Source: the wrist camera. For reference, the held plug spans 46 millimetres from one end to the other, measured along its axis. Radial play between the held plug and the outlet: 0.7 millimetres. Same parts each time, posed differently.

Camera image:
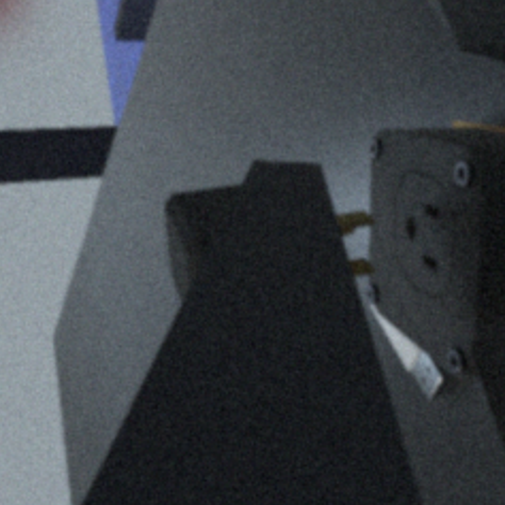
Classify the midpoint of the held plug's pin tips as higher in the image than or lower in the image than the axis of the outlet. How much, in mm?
higher, 1.0 mm
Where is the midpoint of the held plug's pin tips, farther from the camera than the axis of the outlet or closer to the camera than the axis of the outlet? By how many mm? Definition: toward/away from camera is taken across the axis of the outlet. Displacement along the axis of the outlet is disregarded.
farther, 5.4 mm
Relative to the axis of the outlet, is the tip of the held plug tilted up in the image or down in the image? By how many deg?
up, 5°
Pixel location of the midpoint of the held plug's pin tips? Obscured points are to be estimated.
(361, 233)
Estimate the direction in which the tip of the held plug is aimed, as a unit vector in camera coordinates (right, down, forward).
[0.94, -0.14, 0.32]
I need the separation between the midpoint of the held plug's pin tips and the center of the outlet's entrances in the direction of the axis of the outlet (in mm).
13.7 mm

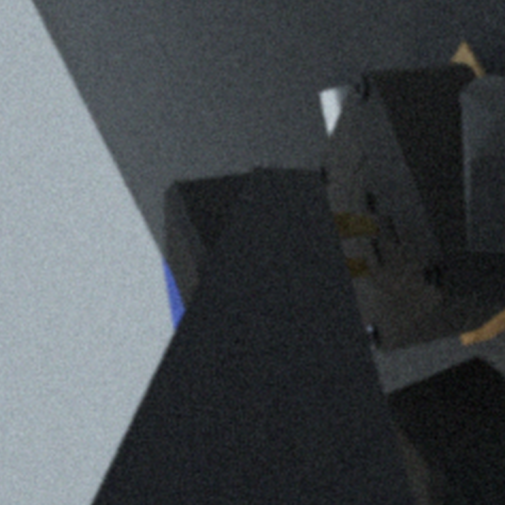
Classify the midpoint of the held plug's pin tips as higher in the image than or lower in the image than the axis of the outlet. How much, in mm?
lower, 1.6 mm
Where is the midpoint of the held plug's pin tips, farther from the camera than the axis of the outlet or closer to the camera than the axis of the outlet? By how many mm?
farther, 6.0 mm
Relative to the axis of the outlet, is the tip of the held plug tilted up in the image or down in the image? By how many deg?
down, 1°
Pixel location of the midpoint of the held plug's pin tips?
(361, 233)
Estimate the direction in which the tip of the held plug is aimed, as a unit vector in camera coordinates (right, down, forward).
[0.92, -0.12, 0.37]
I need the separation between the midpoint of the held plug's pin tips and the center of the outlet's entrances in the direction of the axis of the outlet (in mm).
2.5 mm

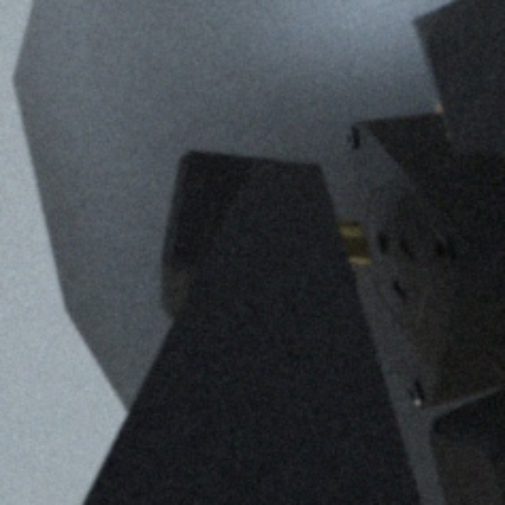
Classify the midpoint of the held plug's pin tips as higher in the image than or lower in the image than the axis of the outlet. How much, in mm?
higher, 3.0 mm
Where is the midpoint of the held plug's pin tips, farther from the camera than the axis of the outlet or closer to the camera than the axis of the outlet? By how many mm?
farther, 3.3 mm
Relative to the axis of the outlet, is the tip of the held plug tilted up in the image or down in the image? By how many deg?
down, 16°
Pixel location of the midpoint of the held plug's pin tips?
(361, 250)
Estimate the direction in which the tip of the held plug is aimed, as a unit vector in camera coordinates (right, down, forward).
[0.99, 0.11, 0.12]
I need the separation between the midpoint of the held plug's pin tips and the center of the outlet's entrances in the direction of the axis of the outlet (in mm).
6.3 mm

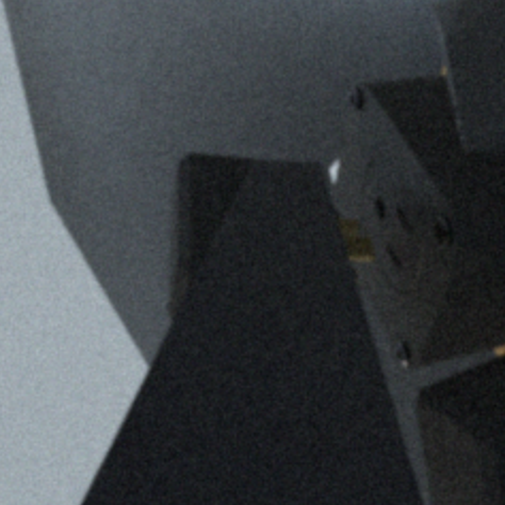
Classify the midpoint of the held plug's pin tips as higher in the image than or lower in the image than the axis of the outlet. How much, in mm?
lower, 4.6 mm
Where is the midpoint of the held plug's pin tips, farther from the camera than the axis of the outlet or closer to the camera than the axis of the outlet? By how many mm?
farther, 5.0 mm
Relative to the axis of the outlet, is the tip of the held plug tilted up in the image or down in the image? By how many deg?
down, 13°
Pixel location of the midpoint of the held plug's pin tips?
(361, 248)
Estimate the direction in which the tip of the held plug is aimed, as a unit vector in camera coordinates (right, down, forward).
[0.96, 0.08, 0.27]
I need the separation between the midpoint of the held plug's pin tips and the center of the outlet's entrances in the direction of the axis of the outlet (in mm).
6.5 mm

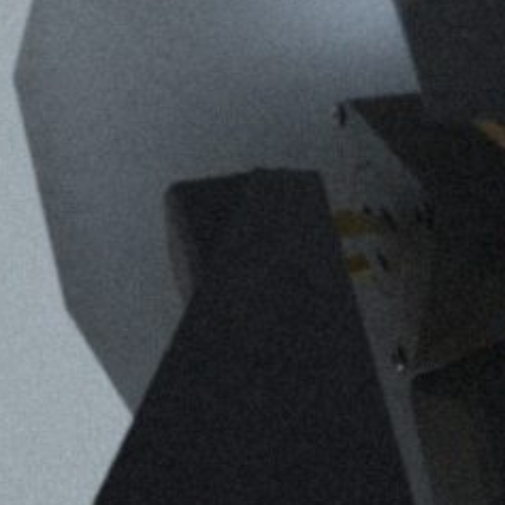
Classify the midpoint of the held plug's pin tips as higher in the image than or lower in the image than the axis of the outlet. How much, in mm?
0.0 mm
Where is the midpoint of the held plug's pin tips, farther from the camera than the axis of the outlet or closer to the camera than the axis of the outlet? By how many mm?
0.0 mm
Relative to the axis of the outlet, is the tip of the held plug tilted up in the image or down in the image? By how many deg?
0°
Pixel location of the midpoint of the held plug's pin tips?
(362, 231)
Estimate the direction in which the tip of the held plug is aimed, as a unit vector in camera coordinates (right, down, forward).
[0.94, -0.14, 0.32]
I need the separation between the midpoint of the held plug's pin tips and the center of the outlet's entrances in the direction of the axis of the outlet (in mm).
4.0 mm

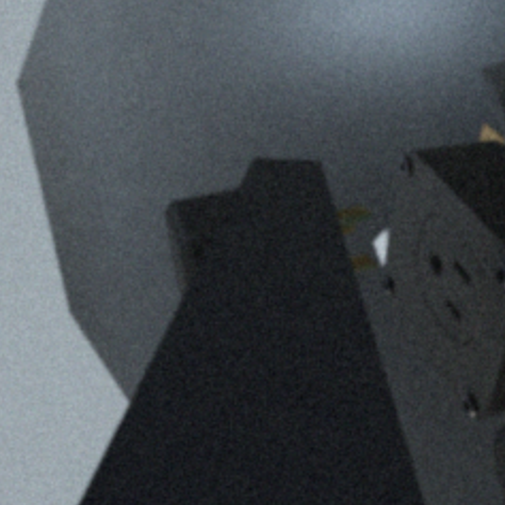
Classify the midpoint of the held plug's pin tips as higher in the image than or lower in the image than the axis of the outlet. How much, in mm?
higher, 16.1 mm
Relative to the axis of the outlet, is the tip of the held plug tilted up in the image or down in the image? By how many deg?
up, 2°
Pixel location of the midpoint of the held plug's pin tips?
(362, 229)
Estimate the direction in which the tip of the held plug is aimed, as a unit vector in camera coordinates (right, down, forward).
[0.94, -0.19, 0.27]
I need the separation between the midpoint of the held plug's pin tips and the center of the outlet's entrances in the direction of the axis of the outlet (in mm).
21.6 mm
